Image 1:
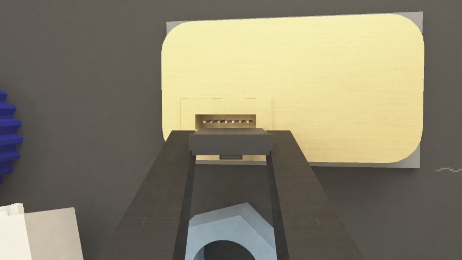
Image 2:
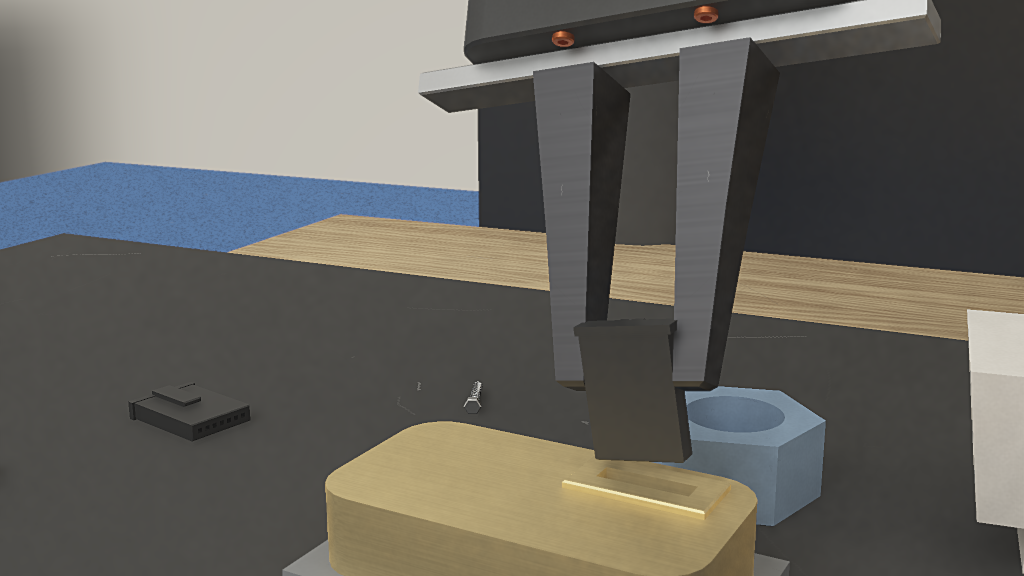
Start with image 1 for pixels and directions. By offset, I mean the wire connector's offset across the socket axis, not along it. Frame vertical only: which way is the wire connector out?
Toward the bottom

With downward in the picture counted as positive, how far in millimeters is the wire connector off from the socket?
+4 mm

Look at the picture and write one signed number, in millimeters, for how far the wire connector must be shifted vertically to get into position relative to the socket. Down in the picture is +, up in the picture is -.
-4 mm

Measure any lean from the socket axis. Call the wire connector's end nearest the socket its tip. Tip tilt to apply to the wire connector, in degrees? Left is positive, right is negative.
-10°

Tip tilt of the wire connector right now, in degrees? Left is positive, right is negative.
+10°

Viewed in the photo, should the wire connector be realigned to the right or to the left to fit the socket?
Left

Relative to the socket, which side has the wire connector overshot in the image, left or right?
Right
